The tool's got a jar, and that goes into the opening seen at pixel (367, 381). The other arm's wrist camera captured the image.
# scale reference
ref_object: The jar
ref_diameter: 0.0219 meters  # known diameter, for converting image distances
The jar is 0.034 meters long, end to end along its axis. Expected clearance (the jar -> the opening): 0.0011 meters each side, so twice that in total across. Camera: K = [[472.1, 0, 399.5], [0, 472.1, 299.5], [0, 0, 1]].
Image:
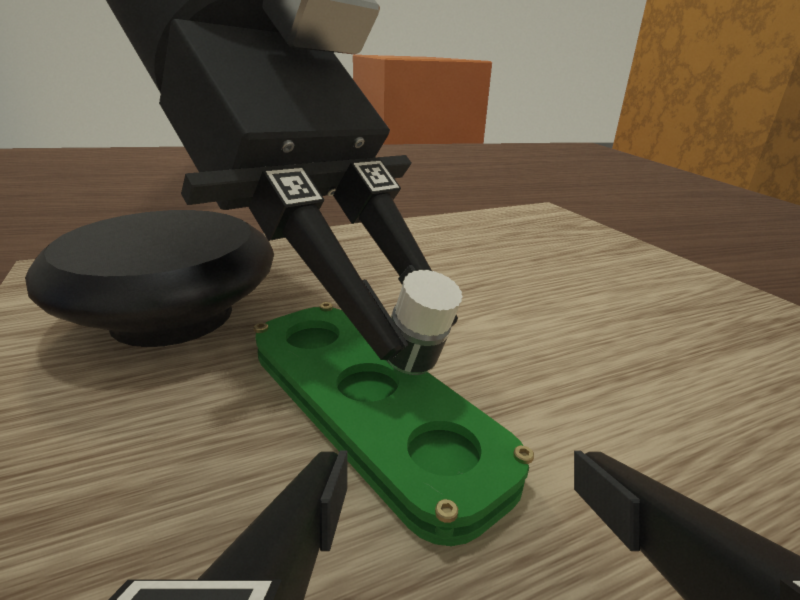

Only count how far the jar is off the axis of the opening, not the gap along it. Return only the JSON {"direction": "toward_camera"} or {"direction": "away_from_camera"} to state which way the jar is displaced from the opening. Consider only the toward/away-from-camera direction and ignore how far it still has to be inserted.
{"direction": "away_from_camera"}

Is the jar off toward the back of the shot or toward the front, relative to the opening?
Toward the back

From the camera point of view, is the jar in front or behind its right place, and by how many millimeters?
Behind, 4.1 mm

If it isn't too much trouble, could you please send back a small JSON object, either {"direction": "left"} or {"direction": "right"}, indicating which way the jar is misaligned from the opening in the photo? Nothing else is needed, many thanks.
{"direction": "right"}

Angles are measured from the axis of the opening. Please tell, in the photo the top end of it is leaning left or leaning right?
right

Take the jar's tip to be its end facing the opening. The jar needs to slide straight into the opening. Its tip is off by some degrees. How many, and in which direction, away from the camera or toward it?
13 degrees, away from the camera.

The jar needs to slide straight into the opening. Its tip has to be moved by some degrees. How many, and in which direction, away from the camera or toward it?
13 degrees, toward the camera.

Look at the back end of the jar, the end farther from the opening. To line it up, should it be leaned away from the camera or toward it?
Away
